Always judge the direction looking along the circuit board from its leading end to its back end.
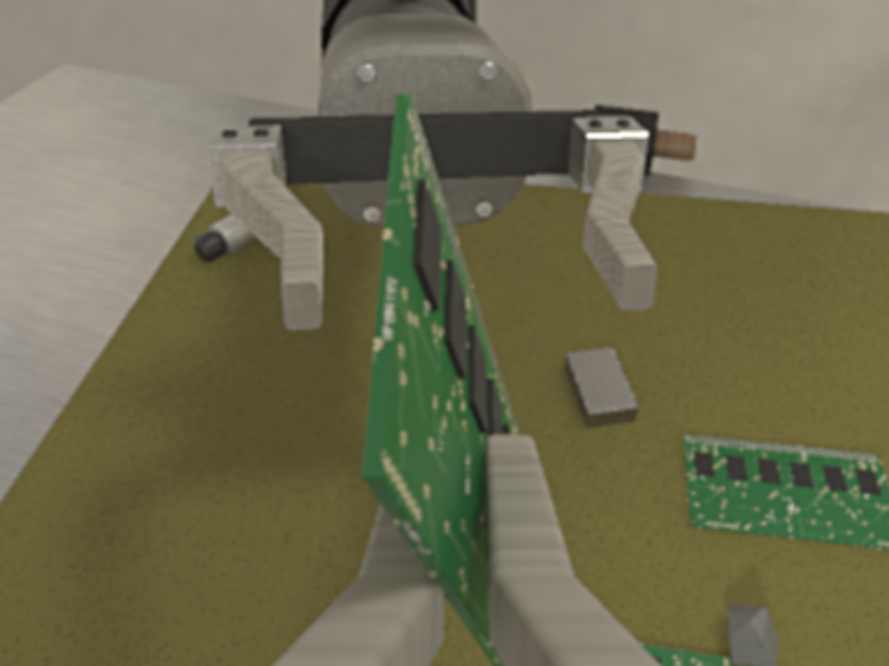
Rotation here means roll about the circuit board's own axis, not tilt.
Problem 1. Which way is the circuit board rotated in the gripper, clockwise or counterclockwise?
clockwise
